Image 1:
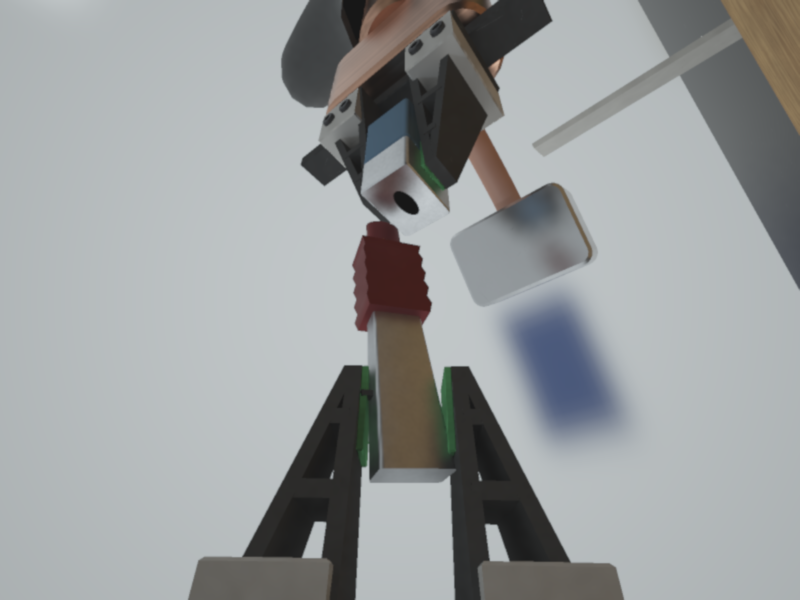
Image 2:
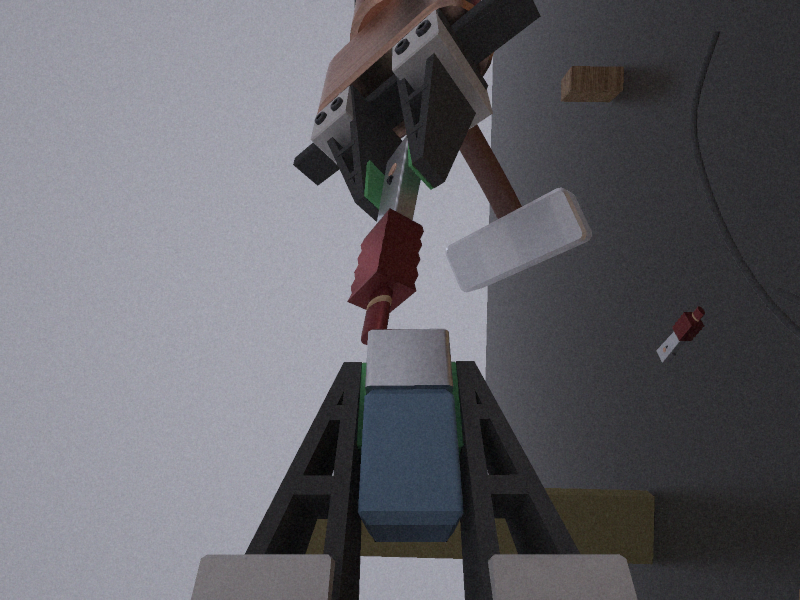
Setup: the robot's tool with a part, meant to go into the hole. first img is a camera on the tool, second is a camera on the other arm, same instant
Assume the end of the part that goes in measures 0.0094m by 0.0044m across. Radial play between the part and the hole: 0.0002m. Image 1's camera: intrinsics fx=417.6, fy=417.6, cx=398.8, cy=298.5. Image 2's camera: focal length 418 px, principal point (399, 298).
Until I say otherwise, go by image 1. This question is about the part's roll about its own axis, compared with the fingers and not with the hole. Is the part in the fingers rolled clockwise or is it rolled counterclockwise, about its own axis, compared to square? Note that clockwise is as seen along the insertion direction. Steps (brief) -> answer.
Across its tip, its midline runs from (367, 224) to (397, 230)
Square in the fingers, that would run from (366, 228) to (397, 226)
So it's rolled about 19° clockwise
Final answer: Clockwise
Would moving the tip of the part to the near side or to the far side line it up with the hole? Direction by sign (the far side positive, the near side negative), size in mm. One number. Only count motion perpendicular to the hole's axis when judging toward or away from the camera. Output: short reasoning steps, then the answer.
Image 1: tip at (382, 227), hole at (406, 203)
Image 2: tip at (373, 337), hole at (408, 354)
Let g be the gap along the axis, d the offset away from image 1's camera, and s the offset to the right in image 1
s ≈ -6.4 mm
In image 1 it looks 6.5 mm out along the axis: 0.63 g + 0.77 d + 0.03 s = 6.5
In image 2 it looks 3.9 mm out along the axis: 0.87 g + 0.38 d + 0.32 s = 3.9
Solving: g = 4.7 mm, d = 4.8 mm
Final answer: -4.8
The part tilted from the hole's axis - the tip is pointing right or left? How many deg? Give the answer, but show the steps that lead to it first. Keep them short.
Tip at (382, 227)
50 mm back along its center line: (402, 389)
If it were straight, that would be at (372, 396)
The difference has a component of 29.5 px right
At about 4.97 px/mm, that's 29.5 / 4.97 = 5.9 mm
Its tail end leans asin(5.9 / 50) = 7° that way, so its tip points left
Final answer: Left, 7°
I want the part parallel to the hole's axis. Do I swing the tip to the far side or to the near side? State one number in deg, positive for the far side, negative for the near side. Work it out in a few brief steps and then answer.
If it were straight, the part would be seen about 43° from end-on
It's seen about 40° from end-on
Its tail end leans 43 - 40 = 3° to the near side, so its tip points to the far side
Final answer: -3
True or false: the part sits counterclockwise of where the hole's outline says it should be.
True.
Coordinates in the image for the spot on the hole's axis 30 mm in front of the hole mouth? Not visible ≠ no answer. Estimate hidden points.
(405, 287)
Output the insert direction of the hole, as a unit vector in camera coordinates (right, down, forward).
[0.02, -0.79, 0.61]
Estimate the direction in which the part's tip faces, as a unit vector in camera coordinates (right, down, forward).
[-0.11, -0.76, 0.64]
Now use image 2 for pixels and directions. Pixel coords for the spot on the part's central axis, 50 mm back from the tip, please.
(400, 189)
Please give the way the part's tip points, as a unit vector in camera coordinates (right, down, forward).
[-0.12, 0.81, -0.57]
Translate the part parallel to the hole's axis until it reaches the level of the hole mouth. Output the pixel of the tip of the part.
(372, 356)
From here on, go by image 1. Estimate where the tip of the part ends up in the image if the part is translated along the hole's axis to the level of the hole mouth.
(382, 215)
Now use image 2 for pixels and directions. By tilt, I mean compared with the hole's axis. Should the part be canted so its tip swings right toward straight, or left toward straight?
Right
